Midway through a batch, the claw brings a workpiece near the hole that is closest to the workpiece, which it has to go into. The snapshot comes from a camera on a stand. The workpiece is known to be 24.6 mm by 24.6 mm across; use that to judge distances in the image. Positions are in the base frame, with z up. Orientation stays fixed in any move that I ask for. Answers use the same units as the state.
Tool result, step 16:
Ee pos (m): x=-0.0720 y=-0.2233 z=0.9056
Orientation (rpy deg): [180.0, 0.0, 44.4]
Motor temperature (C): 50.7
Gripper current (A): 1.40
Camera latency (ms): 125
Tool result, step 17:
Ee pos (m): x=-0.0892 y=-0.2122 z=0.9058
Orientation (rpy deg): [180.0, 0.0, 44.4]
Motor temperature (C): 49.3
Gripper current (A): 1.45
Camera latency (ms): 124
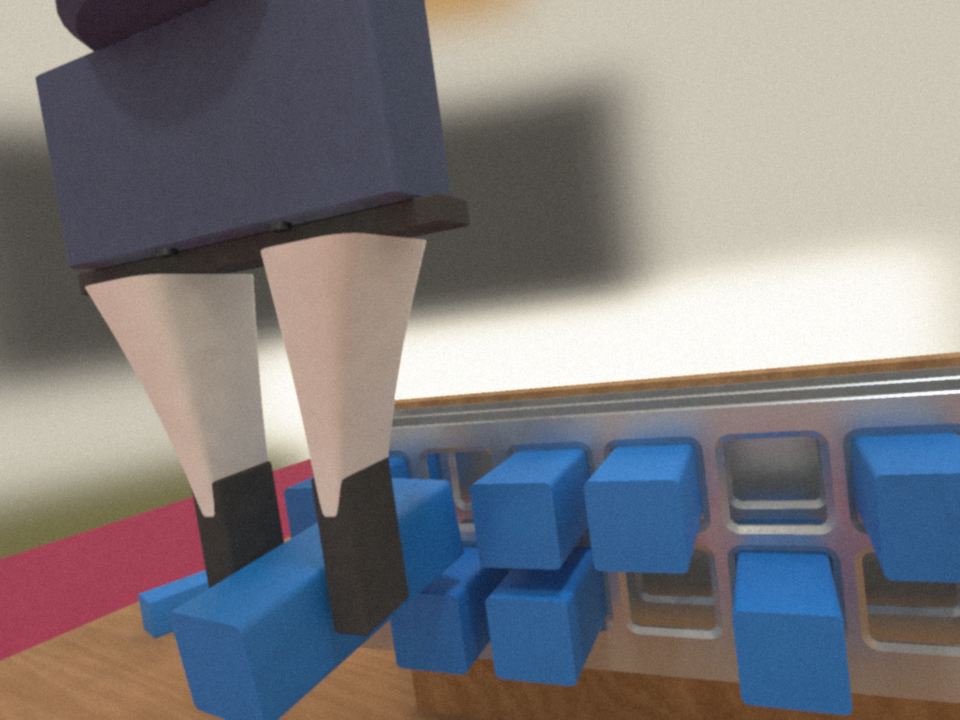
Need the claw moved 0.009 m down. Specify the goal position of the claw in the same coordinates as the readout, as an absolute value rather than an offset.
x=-0.0892 y=-0.2122 z=0.8968
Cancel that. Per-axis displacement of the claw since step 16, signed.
x=-0.0172 y=0.0111 z=0.0002
